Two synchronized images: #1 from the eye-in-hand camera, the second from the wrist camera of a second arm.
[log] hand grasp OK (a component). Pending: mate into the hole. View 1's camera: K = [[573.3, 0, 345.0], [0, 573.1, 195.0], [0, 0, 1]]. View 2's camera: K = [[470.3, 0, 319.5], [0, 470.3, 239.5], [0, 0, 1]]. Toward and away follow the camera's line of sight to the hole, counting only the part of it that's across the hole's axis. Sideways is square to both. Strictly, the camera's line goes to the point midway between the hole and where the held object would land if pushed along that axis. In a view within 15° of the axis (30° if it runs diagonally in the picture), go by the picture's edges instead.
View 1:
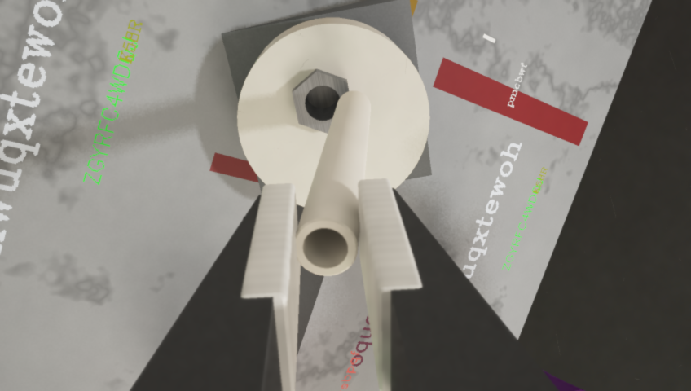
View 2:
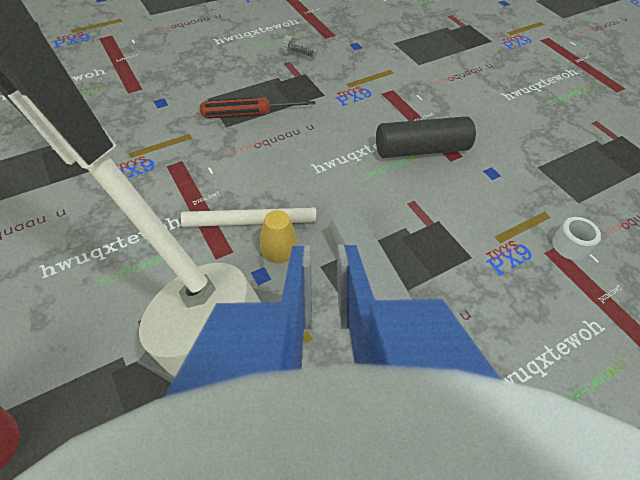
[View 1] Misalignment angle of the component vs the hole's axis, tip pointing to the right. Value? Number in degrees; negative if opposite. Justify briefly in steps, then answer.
Tip at x=353, y=107
50 mm back along its center line: x=344, y=152
If it were straight, that would be at x=365, y=150
The difference has a component of 20.5 px to the left
At about 3.66 px/mm, that's 20.5 / 3.66 = 5.6 mm
Its rear end leans asin(5.6 / 50) = 6° that way, so its tip points to the right
Final answer: 6
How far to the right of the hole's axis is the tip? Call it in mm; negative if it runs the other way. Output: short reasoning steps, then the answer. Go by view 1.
Tip at x=353, y=107, hole at x=322, y=103
Gap along the axis ≈ 7.8 mm
Pushed straight in, it lands at x=352, y=102
Its miss has a component of 29.8 px to the right
Scale that way ≈ 2.73 px/mm
Offset = 29.8 / 2.73 = 10.9 mm
Final answer: 10.9
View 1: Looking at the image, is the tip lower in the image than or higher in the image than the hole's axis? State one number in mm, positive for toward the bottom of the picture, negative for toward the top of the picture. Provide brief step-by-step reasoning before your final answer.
Tip at x=353, y=107, hole at x=322, y=103
Gap along the axis ≈ 7.8 mm
Pushed straight in, it lands at x=352, y=102
Its miss has a component of 0.7 px toward the top of the picture
Scale that way ≈ 2.7 px/mm
Offset = 0.7 / 2.7 = 0.3 mm
Final answer: -0.3
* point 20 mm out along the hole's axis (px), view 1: x=323, y=117
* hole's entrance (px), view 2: x=194, y=288
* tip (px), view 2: x=198, y=284
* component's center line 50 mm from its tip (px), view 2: x=147, y=222
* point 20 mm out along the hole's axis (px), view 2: x=178, y=266
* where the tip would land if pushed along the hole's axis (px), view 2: x=205, y=293
